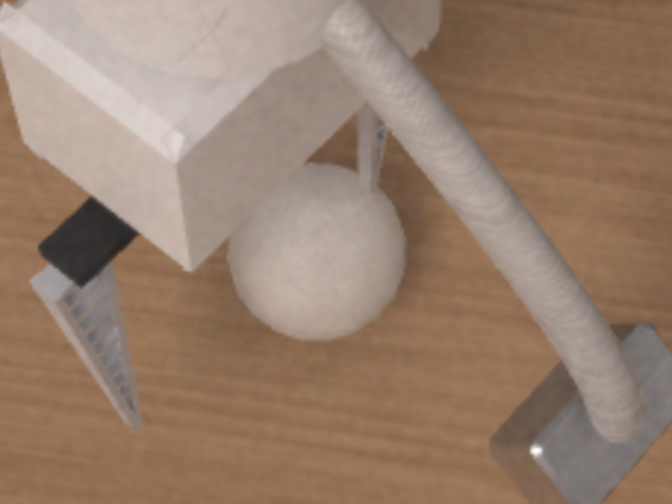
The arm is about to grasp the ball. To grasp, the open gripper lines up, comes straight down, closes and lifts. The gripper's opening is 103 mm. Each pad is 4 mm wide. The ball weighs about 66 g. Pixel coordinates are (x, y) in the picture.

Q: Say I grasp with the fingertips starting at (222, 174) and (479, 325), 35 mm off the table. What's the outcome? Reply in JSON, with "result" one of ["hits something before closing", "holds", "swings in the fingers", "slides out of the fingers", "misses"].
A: {"result": "holds"}
